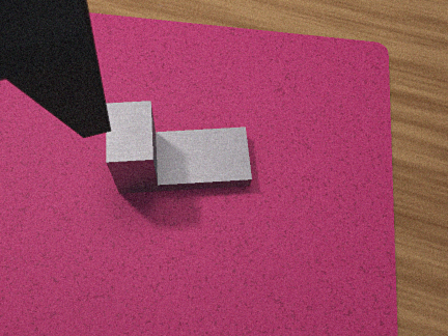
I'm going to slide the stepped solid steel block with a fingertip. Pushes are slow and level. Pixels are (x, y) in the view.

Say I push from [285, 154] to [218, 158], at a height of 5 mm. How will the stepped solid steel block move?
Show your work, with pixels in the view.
In the view, it goes mostly left.
The center of mass is at [158, 153]. Projected to the push's height, it's at [159, 161].
The push's line passes through the center of mass.
Pushing left, through the center of mass, slides it with almost no turn.
Answer: It slides along with almost no turn.
